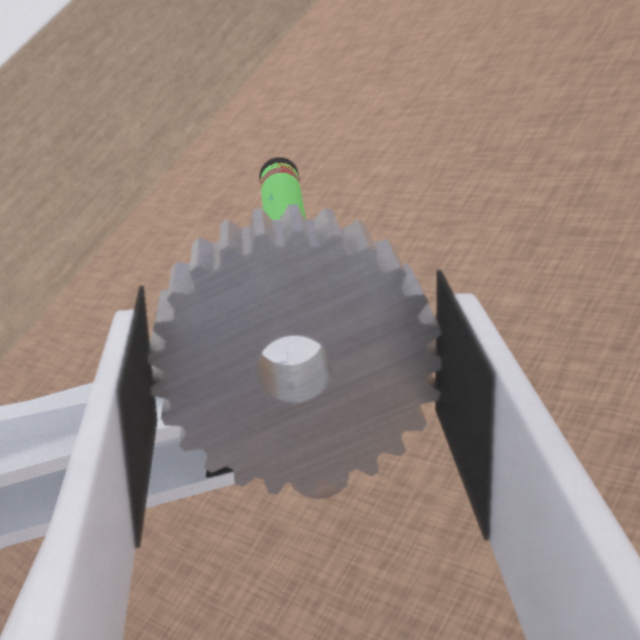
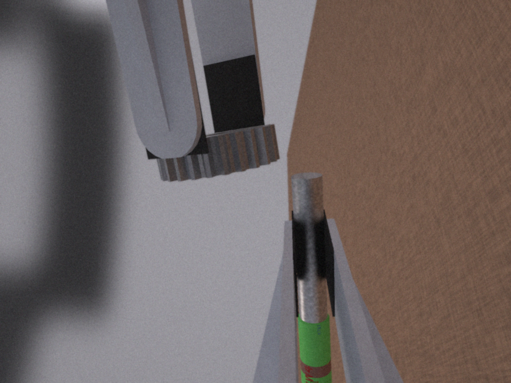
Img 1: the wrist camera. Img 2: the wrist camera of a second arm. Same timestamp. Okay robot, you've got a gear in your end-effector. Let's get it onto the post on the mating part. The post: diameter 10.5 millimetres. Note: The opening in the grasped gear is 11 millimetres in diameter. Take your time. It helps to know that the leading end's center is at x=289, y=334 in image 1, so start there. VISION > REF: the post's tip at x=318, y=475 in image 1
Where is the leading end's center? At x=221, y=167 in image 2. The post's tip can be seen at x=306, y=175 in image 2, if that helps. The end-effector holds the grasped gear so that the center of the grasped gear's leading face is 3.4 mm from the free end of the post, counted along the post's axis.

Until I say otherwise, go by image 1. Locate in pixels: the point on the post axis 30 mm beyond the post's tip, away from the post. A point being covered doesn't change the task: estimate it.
x=335, y=607
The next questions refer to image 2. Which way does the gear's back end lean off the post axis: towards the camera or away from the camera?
Away
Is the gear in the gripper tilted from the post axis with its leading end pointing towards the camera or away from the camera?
Towards
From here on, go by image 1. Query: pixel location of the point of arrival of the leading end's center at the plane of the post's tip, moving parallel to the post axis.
x=287, y=323
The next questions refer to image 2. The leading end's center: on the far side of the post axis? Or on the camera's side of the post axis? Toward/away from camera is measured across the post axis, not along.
Far side
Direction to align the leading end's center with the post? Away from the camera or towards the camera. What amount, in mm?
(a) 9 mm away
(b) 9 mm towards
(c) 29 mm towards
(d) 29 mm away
b
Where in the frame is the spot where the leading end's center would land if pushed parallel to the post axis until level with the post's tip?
x=221, y=176
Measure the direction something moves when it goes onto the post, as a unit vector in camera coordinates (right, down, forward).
[0.08, 0.97, 0.24]
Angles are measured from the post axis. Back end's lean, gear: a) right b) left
b
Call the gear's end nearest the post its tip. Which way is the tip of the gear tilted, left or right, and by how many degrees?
Right, 5.1 degrees
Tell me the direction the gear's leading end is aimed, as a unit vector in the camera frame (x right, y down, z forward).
[0.17, 0.97, 0.19]
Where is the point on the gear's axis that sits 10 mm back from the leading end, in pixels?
x=215, y=140
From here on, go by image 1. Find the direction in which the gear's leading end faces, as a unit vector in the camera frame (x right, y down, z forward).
[0.07, -0.33, 0.94]
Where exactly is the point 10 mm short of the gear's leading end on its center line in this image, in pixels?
x=293, y=362
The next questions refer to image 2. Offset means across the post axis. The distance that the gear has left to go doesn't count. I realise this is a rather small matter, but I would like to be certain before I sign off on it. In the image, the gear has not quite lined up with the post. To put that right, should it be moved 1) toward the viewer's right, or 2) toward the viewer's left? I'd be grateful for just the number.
1
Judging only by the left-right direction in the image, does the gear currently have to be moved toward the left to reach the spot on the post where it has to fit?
No
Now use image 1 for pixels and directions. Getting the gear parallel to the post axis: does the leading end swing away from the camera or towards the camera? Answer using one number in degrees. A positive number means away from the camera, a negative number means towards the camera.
-5.8
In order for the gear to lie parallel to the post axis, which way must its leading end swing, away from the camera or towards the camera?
Towards
